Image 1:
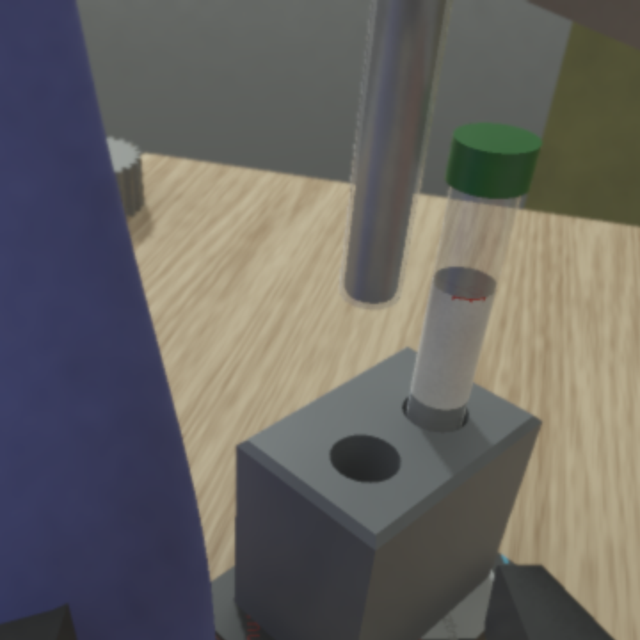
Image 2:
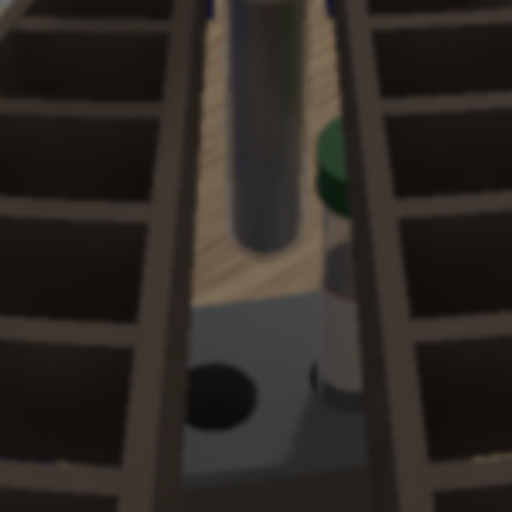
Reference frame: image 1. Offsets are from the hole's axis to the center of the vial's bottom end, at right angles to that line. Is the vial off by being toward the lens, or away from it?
Away from the lens, 14.8 mm.
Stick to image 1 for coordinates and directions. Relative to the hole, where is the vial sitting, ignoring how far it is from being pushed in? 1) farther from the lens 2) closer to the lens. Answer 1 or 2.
1
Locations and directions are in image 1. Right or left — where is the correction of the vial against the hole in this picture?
Right
